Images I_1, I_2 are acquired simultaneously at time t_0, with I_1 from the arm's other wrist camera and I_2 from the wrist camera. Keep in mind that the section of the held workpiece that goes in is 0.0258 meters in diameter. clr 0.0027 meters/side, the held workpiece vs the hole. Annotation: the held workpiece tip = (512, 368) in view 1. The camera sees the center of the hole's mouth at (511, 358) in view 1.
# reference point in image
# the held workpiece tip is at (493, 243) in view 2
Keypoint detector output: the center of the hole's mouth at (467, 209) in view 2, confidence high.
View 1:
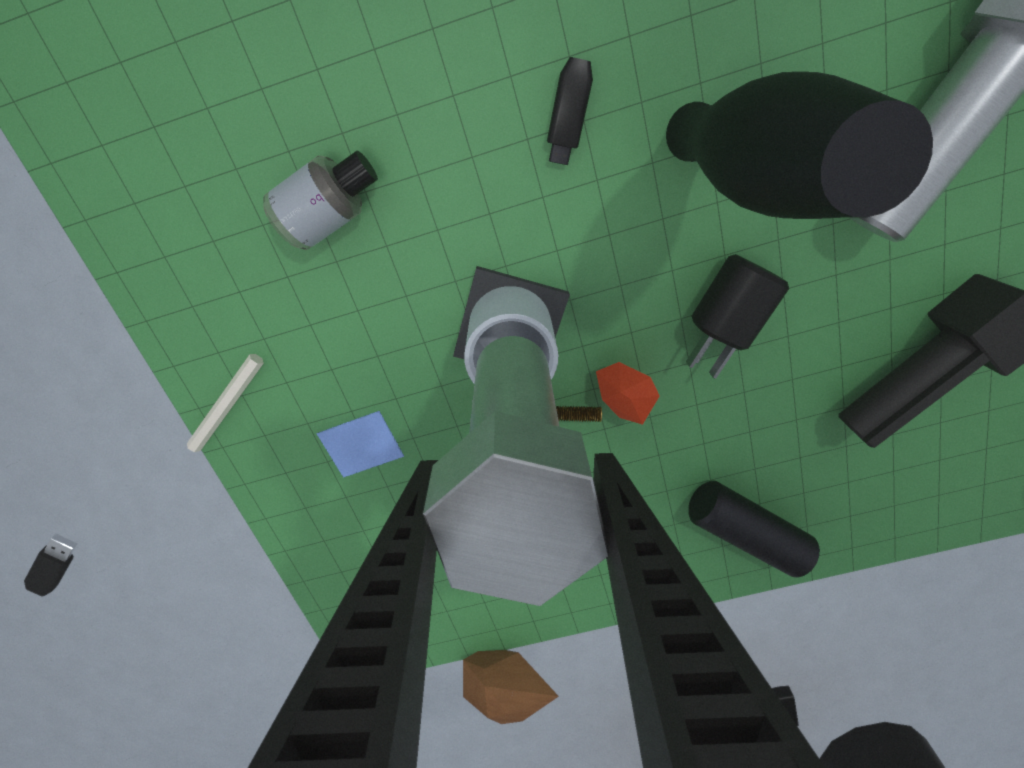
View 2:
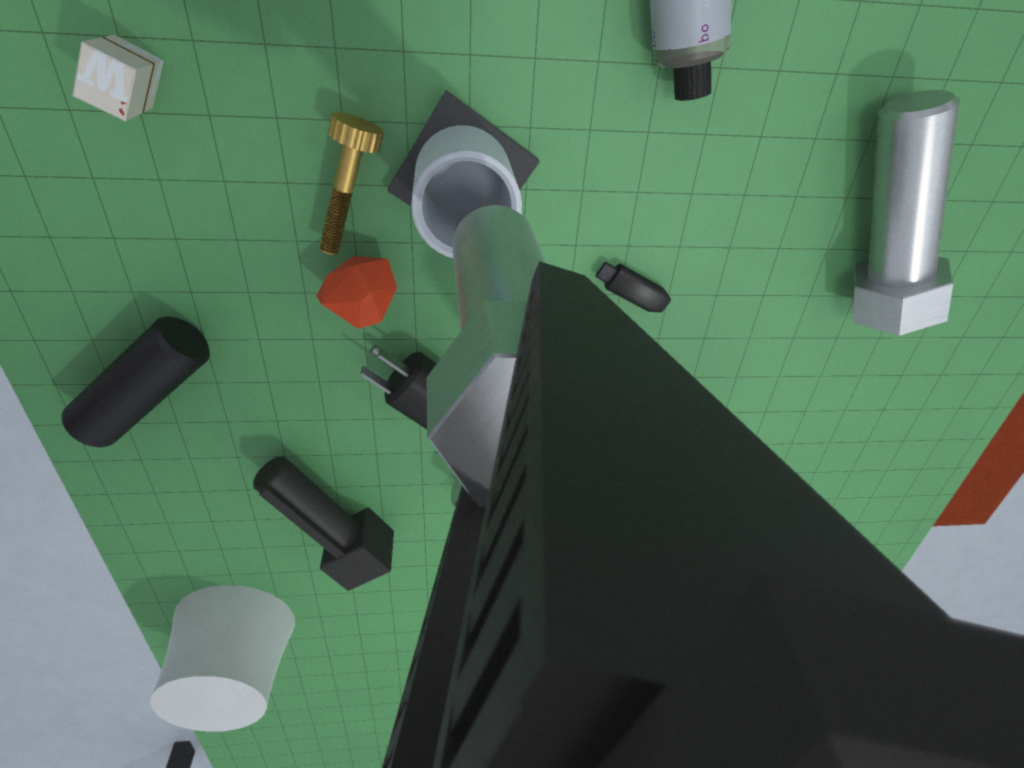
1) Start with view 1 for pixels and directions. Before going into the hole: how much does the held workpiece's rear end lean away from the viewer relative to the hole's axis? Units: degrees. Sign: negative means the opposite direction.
-1
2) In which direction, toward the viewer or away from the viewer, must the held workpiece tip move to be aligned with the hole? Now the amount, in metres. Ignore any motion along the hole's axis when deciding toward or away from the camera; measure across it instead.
0.0075 m away
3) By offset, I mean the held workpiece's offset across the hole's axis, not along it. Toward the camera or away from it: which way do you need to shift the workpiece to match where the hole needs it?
Away
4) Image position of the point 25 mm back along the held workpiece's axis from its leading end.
(513, 397)
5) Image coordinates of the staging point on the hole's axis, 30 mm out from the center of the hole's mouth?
(512, 391)
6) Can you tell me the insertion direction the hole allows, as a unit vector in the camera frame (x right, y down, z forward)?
[-0.02, -0.44, 0.90]
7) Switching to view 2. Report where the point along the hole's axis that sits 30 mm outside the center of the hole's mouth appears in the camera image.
(471, 241)
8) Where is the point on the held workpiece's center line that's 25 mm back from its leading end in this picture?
(501, 278)
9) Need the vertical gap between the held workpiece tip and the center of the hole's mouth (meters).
0.0261
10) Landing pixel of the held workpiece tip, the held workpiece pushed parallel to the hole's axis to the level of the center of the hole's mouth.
(487, 215)
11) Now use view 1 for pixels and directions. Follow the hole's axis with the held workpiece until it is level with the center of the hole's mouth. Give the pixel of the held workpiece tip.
(511, 341)
